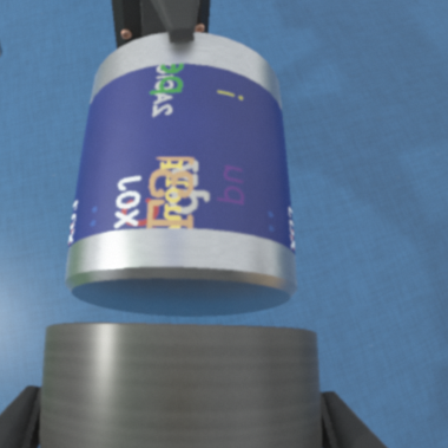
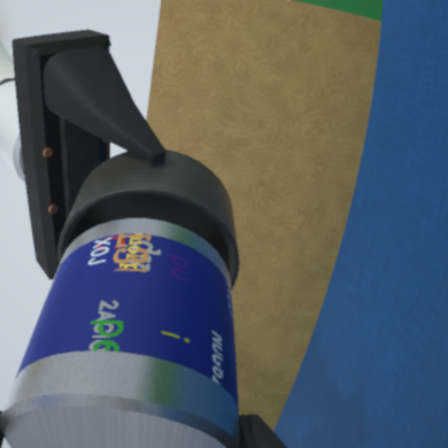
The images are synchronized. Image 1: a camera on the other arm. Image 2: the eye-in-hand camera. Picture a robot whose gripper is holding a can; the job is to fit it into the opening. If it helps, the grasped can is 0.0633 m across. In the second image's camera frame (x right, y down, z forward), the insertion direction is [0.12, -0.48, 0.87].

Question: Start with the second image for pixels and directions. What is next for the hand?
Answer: It's lined up and straight, so push it straight in.
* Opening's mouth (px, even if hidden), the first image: (181, 339)
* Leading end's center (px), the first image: (180, 301)
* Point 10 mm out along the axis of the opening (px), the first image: (181, 303)
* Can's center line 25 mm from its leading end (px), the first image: (182, 217)
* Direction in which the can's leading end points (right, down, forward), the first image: [0.01, 0.86, -0.51]
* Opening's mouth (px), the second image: (147, 268)
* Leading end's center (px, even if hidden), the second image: (143, 285)
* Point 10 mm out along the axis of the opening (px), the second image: (144, 285)
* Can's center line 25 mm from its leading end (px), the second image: (136, 337)
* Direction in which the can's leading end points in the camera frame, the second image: [0.12, -0.48, 0.87]
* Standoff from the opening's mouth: 1.03 cm
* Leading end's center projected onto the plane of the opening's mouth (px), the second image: (146, 267)
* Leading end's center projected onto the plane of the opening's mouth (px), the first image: (180, 339)
